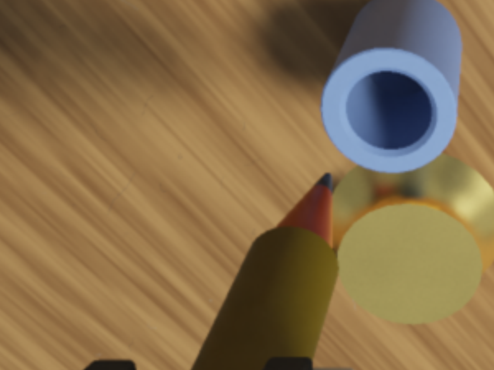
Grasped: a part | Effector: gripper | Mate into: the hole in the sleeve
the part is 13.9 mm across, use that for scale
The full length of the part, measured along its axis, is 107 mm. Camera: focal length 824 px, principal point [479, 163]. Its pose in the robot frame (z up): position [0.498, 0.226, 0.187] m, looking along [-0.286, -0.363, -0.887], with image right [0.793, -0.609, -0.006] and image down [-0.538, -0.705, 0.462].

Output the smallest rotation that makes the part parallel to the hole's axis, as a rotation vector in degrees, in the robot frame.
[0, 1, 0]
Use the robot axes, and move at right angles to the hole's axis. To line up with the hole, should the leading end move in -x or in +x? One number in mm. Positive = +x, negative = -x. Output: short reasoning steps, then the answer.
Move right ≈ 7.4 mm, along [0.55, -0.83, 0.00]
Move away from the camera ≈ -8.4 mm, along [-0.83, -0.55, 0.00]
x: 7.4 × 0.55 + -8.4 × -0.83 = 11.0 mm
=> 11.0
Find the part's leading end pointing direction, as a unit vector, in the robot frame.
[0.01, -0.01, -1.00]
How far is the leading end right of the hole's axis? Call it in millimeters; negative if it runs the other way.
-7.4
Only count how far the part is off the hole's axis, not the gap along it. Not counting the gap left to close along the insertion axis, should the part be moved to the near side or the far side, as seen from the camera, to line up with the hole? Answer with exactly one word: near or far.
near
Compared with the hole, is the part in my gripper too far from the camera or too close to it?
It's too far from the camera.
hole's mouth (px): [388, 113]
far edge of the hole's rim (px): [376, 150]
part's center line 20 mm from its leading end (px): [304, 235]
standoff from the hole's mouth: 15.4 mm
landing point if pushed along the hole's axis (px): [340, 138]
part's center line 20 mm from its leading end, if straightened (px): [306, 235]
